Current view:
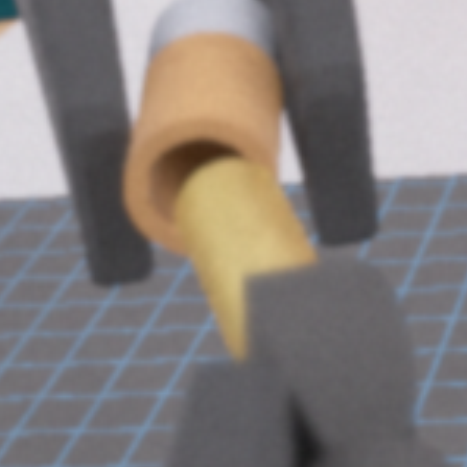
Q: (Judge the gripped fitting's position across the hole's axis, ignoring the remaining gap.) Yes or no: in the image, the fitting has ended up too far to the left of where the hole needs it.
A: No
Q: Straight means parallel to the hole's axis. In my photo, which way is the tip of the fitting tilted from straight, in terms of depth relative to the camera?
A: Toward the camera
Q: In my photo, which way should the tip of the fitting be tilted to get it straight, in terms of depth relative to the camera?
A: Away from the camera
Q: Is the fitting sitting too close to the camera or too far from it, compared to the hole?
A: Too close
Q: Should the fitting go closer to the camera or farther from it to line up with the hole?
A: Farther
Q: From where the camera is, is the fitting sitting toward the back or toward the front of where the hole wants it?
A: front
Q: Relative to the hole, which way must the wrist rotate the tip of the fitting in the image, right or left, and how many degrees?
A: Right, 16 degrees
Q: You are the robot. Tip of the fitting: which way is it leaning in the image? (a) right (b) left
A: b
